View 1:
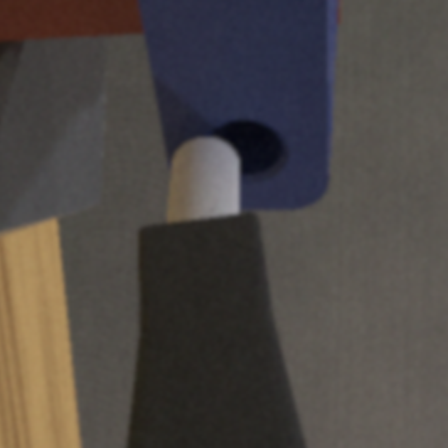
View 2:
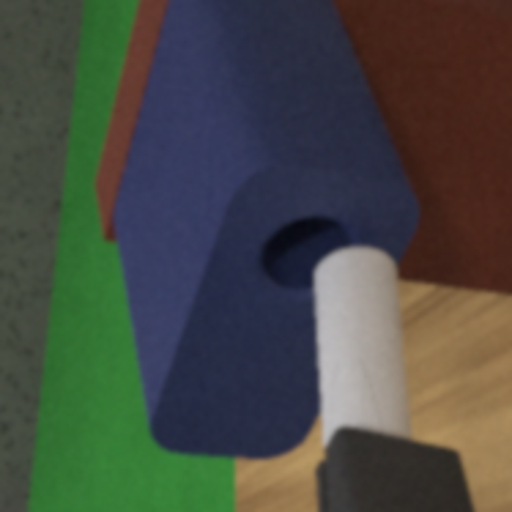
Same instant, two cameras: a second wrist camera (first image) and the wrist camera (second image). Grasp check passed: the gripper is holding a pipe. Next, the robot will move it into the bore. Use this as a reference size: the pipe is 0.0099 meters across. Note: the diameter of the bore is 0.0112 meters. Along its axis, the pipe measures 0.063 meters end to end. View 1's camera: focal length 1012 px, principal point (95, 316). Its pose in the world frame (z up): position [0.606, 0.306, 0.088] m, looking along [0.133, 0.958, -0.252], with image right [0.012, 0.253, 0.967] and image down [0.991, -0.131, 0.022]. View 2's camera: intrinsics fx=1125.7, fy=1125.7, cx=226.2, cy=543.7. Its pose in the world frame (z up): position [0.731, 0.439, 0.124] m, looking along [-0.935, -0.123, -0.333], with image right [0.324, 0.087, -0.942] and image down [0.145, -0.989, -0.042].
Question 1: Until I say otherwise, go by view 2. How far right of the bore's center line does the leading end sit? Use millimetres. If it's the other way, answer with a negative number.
4.8
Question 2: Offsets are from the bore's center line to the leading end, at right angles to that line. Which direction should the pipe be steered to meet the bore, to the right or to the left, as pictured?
It should be steered to the left.
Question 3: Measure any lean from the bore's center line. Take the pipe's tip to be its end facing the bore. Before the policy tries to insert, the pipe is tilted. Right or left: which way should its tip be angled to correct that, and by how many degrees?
Left, 11.4 degrees
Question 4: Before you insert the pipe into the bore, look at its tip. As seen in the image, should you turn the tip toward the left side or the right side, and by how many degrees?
The left side, 11.4 degrees
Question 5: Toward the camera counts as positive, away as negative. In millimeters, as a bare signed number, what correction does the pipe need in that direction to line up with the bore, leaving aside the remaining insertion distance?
2.8
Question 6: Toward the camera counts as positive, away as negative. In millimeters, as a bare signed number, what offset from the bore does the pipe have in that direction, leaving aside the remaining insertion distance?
-2.8
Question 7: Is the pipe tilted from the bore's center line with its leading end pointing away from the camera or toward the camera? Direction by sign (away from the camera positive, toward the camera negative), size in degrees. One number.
-6.0
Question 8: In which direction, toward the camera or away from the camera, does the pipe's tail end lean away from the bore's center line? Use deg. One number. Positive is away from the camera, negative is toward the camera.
6.0
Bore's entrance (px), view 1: (243, 152)
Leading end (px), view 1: (205, 166)
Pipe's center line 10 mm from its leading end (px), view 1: (203, 204)
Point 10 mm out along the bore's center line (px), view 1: (238, 201)
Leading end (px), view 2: (355, 275)
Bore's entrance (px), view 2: (308, 259)
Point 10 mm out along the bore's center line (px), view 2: (326, 316)
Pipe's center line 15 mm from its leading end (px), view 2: (363, 377)
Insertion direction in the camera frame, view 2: [-0.17, -0.80, 0.57]
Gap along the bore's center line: 2.3 mm
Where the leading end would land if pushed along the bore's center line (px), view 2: (350, 262)
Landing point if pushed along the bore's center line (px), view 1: (207, 155)
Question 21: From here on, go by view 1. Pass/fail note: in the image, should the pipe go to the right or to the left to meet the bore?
To the right
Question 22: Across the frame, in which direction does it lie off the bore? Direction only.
left
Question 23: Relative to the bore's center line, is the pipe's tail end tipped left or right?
Right
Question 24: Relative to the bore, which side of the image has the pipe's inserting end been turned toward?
Left
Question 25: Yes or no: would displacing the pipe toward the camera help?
Yes
